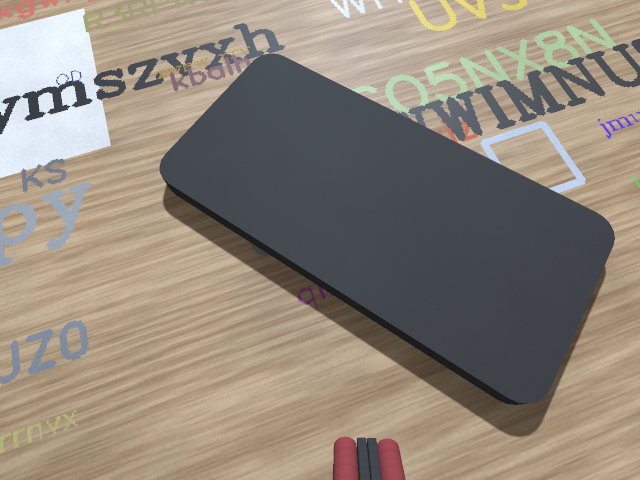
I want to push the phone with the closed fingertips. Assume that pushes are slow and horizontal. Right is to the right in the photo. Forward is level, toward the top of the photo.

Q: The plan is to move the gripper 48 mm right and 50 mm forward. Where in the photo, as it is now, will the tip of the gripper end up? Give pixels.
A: (510, 282)

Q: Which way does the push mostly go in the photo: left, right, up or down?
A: up

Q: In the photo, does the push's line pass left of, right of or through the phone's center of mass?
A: Right of it

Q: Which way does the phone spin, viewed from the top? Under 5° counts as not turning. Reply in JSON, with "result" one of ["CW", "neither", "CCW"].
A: {"result": "CCW"}
